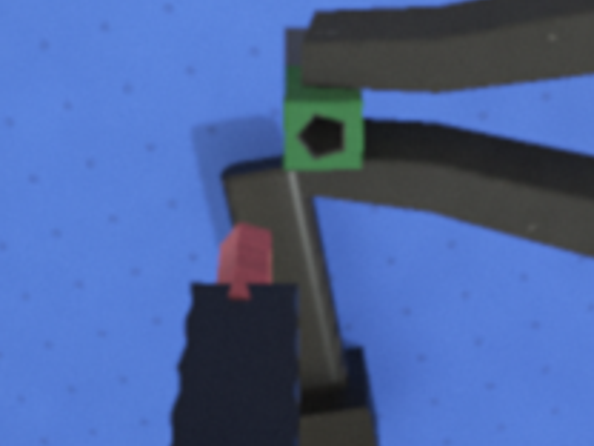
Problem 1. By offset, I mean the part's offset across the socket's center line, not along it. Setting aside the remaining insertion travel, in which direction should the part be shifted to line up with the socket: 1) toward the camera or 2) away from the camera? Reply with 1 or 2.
1

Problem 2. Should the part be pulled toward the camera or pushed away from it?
pulled

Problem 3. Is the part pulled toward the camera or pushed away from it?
pushed

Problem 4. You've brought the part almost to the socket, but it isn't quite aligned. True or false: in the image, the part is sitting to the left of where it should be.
True

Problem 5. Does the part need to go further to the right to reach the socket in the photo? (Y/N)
Y

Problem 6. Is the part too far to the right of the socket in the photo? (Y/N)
N
